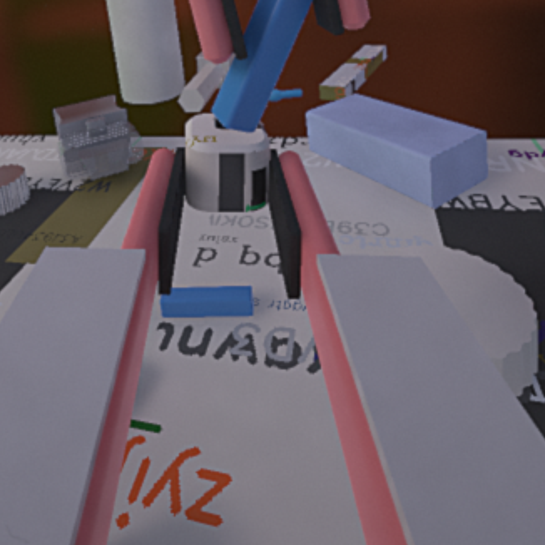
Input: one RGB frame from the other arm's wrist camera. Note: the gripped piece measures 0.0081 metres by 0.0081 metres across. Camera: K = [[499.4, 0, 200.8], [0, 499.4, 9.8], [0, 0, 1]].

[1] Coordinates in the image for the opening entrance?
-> x=231, y=122
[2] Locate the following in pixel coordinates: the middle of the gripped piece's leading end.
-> x=231, y=122
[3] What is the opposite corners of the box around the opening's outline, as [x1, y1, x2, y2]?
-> [212, 116, 251, 129]
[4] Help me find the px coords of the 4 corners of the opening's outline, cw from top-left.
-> x=212, y=116, x=247, y=116, x=251, y=129, x=214, y=129
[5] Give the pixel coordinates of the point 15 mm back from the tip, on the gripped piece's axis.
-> x=259, y=59
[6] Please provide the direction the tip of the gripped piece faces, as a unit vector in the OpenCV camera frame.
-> [-0.38, 0.92, 0.13]
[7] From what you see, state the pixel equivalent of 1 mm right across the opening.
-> 3.9
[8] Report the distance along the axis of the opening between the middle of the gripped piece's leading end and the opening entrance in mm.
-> 8.1 mm
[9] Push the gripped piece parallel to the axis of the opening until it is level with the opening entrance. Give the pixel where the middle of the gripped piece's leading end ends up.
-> x=231, y=158
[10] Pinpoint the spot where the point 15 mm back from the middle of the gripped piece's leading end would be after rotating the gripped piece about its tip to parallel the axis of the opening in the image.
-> x=233, y=54
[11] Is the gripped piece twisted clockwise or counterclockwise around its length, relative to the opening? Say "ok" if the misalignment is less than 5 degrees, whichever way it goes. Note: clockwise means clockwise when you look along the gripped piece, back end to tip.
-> counterclockwise
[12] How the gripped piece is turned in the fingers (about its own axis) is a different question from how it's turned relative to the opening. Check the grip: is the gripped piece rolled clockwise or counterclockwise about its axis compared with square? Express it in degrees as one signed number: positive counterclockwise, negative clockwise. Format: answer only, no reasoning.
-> 24
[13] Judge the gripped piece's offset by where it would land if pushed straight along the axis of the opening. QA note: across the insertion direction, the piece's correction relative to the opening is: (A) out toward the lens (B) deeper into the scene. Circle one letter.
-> B
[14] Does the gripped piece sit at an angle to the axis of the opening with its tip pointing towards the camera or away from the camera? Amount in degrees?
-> 2 degrees towards
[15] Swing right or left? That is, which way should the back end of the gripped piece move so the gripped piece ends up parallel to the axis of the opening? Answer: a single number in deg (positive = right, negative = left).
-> -22
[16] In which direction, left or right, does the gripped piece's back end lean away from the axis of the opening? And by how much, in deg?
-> 22 degrees right
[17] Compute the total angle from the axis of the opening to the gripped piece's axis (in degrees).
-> 22
